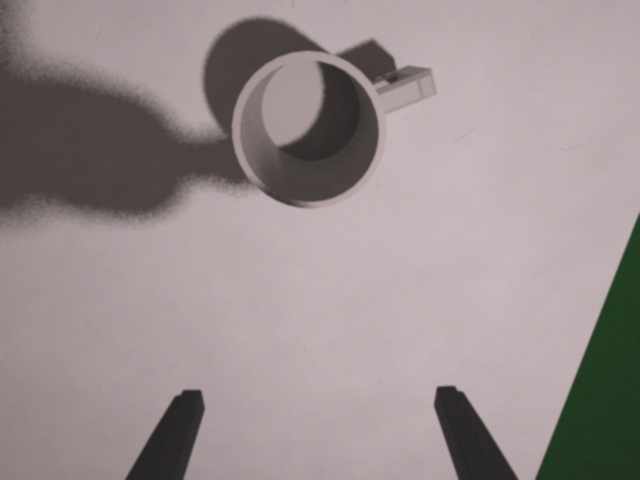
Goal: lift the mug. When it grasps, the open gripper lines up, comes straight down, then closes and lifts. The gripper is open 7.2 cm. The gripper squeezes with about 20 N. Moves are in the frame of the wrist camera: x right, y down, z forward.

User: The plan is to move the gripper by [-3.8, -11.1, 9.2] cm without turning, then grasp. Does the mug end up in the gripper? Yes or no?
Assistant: Yes

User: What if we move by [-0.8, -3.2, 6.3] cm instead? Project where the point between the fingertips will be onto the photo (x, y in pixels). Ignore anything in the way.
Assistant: [303, 275]

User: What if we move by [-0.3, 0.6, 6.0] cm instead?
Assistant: [313, 356]

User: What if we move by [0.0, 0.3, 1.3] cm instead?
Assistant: [319, 391]

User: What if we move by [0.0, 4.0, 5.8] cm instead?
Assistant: [319, 432]
